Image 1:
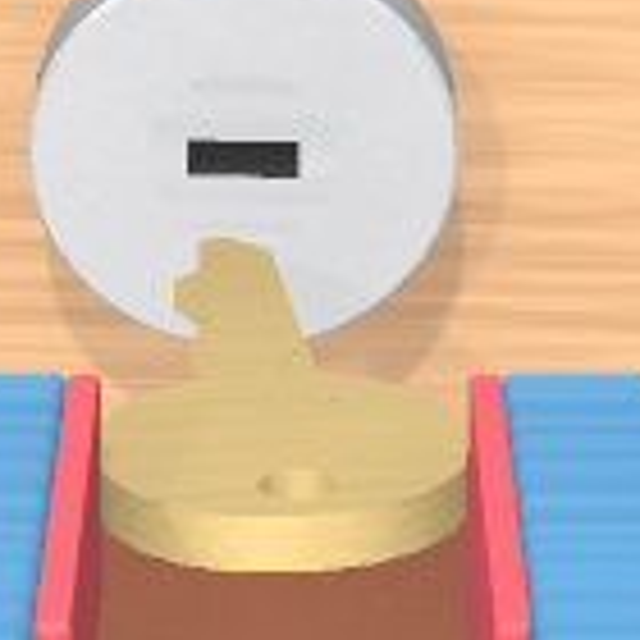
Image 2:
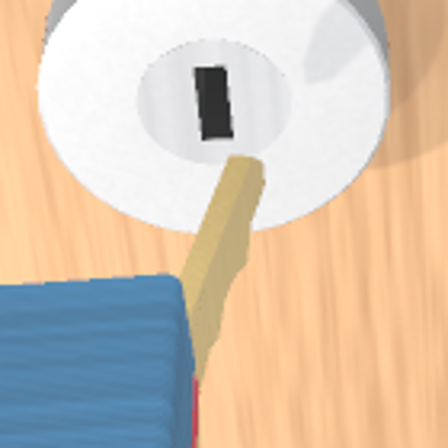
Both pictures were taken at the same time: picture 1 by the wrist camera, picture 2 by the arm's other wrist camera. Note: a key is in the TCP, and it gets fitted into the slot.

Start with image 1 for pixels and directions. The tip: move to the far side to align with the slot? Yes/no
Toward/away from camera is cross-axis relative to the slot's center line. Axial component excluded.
No
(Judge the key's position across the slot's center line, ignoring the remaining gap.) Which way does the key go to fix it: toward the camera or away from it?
Toward the camera, 3.1 mm.
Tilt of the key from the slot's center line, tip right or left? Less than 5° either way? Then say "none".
Left
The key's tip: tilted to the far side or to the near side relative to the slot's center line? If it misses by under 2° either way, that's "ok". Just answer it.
Far side
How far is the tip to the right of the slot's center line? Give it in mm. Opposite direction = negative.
-1.7
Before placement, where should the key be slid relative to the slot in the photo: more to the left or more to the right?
It should be slid more to the right.
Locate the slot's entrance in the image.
(243, 158)
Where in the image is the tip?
(213, 252)
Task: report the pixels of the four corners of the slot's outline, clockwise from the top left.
(188, 139), (300, 142), (299, 178), (187, 175)
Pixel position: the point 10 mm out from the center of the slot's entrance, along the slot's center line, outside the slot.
(241, 231)
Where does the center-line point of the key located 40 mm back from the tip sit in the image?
(292, 495)
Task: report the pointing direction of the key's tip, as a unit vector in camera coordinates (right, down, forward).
[-0.15, -0.11, 0.98]
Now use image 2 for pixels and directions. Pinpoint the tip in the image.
(252, 172)
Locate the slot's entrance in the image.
(213, 103)
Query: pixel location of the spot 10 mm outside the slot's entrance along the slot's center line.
(210, 179)
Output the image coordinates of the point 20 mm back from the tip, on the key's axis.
(196, 318)
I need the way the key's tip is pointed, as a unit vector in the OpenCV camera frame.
[0.23, -0.52, 0.82]
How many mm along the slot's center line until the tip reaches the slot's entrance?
7.2 mm
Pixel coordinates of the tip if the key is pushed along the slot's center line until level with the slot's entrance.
(253, 118)
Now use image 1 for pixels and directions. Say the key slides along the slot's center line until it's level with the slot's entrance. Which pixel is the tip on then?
(216, 200)
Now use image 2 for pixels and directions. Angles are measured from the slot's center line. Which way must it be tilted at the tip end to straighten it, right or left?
left
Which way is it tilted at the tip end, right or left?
right
